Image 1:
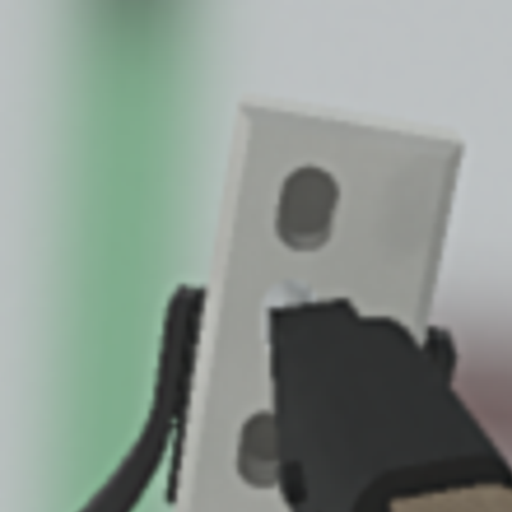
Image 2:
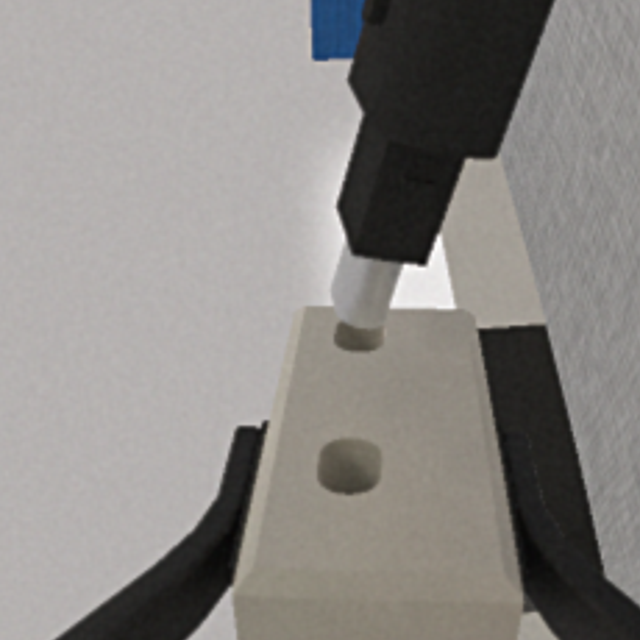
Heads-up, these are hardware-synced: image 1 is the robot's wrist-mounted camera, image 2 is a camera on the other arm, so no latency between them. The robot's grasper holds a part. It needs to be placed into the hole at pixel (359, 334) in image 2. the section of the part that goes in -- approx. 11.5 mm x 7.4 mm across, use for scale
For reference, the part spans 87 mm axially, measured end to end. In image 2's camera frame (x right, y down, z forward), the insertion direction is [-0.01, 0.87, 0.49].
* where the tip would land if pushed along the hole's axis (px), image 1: (291, 297)
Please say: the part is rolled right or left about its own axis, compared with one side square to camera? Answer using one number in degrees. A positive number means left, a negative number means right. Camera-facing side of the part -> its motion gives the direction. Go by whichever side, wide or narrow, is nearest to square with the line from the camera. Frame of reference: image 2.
-20
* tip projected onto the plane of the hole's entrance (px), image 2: (356, 373)
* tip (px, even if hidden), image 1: (289, 317)
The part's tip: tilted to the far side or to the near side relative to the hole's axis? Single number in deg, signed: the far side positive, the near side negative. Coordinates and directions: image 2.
6
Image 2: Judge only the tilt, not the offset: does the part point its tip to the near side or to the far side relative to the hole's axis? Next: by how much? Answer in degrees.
6° to the far side
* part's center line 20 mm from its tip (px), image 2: (397, 181)
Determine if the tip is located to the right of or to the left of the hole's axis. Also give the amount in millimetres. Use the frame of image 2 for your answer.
0.5 mm left
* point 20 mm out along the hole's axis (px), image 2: (360, 216)
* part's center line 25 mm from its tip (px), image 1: (336, 399)
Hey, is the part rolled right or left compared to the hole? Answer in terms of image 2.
right
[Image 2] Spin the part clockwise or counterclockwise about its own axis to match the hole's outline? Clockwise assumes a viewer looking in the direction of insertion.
clockwise
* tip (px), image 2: (356, 306)
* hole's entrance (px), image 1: (307, 209)
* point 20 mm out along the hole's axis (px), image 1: (304, 240)
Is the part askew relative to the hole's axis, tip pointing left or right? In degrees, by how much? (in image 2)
15° left
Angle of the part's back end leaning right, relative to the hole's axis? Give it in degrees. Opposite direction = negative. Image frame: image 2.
15
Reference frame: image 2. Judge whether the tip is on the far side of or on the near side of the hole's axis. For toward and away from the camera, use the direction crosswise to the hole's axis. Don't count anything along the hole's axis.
near side
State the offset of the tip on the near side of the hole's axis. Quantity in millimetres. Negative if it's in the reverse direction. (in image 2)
12.6
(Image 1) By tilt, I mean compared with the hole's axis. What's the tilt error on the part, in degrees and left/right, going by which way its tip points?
14° left
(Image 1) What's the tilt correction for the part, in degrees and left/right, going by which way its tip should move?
14° right
